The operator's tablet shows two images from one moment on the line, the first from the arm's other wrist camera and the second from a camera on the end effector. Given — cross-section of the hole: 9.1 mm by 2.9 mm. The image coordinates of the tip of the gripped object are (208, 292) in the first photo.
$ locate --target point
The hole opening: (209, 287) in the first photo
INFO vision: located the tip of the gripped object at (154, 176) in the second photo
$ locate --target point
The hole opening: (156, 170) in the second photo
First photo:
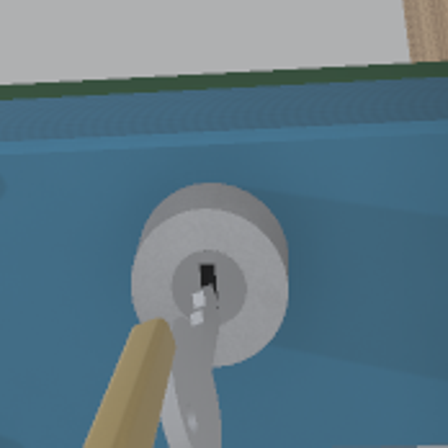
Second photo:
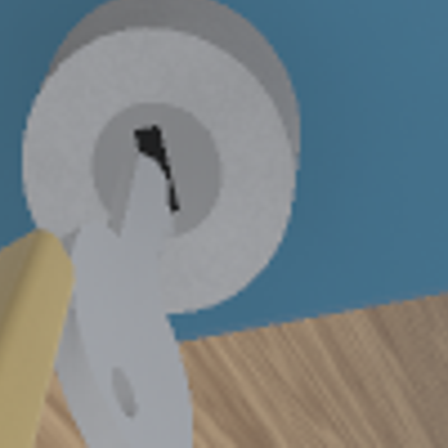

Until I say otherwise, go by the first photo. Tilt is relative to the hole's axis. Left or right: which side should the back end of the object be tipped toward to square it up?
Right
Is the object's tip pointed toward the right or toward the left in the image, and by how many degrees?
Toward the right, 2°
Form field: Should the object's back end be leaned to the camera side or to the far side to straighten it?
The back end should be leaned 2° to the far side.
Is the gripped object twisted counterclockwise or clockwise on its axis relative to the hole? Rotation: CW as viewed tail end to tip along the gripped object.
counterclockwise
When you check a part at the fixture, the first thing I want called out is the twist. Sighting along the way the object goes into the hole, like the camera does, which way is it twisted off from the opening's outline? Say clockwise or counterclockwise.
counterclockwise
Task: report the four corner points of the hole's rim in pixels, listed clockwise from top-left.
(199, 264), (214, 263), (218, 311), (203, 312)
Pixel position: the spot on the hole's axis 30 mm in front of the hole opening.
(192, 399)
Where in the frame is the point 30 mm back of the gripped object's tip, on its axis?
(186, 398)
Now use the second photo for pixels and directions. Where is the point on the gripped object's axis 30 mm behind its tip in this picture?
(116, 361)
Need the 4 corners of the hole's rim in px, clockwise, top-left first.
(133, 130), (159, 125), (179, 210), (154, 215)
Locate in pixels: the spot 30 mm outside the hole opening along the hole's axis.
(109, 341)
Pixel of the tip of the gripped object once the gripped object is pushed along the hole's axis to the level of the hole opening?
(156, 169)
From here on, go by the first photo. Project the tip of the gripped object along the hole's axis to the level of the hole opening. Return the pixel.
(209, 288)
